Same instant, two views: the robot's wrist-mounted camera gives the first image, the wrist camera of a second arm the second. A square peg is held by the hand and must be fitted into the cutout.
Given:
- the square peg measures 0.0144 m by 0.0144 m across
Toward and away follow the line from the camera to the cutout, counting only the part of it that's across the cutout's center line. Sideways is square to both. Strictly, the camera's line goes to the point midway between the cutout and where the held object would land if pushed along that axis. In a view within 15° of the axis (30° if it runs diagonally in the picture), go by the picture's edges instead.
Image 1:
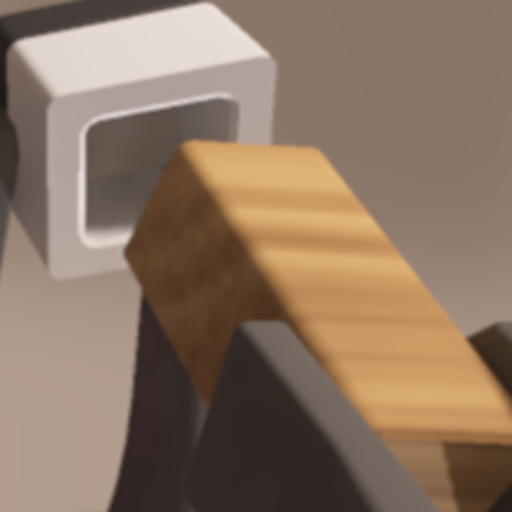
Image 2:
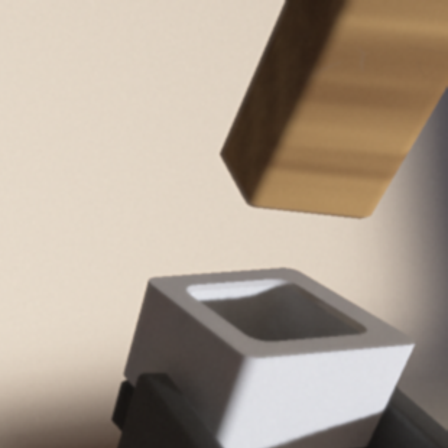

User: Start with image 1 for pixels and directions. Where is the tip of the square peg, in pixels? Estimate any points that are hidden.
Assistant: (216, 203)
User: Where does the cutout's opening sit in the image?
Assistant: (157, 173)
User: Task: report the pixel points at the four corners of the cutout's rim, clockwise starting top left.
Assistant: (86, 124), (234, 96), (225, 220), (85, 245)
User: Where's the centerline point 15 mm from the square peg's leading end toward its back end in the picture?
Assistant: (283, 305)
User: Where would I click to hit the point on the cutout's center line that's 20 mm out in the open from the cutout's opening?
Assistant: (234, 267)
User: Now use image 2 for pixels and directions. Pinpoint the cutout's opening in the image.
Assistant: (272, 308)
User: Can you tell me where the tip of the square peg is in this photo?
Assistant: (289, 186)
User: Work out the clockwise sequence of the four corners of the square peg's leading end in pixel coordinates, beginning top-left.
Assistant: (220, 156), (328, 167), (366, 219), (248, 206)
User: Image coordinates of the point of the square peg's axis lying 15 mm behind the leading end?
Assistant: (350, 65)
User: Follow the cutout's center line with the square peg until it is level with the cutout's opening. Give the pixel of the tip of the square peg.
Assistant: (252, 294)
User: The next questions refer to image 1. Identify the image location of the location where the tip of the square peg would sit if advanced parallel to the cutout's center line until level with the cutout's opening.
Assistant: (160, 137)
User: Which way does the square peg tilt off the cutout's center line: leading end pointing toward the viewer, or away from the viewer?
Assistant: Toward
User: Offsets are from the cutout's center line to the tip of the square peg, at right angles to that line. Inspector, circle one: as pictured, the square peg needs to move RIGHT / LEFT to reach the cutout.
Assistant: Left
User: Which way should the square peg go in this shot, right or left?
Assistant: It should go left.
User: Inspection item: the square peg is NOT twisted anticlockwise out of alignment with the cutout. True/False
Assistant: True
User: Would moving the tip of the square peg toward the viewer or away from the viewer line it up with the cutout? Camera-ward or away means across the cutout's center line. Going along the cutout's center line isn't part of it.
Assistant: Away
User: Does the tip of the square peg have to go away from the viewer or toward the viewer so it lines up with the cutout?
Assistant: Away
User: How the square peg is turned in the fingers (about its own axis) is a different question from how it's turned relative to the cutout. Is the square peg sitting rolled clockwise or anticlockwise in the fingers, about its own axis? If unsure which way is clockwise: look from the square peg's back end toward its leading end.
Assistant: Clockwise
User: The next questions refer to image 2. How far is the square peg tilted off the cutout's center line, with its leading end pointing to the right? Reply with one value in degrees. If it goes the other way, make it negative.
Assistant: -7
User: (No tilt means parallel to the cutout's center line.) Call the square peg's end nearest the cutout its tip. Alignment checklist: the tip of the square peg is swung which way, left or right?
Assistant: left
